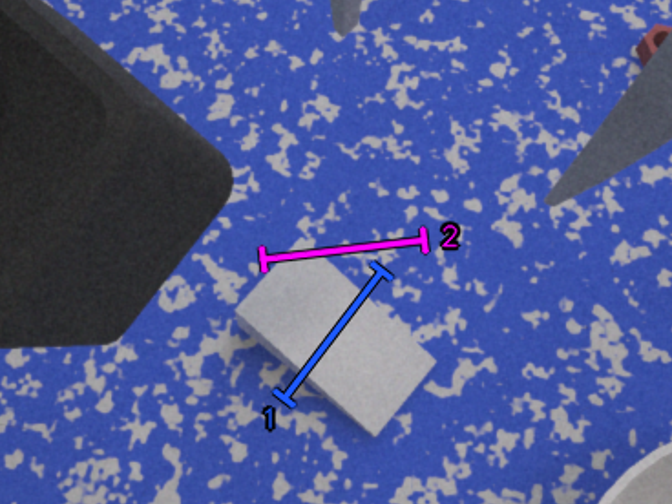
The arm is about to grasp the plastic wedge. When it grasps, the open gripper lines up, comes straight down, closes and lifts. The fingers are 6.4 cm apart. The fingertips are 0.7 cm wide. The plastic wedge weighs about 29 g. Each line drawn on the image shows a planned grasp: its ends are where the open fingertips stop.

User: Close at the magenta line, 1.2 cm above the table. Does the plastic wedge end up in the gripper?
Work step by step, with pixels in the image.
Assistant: Open fingertips: (263, 259) and (424, 240)
Way in: clear.
The fingers overlap it by 0.8 cm from their tips.
They meet a corner or a slope.
That's too steep for friction to hold.
Answer: No
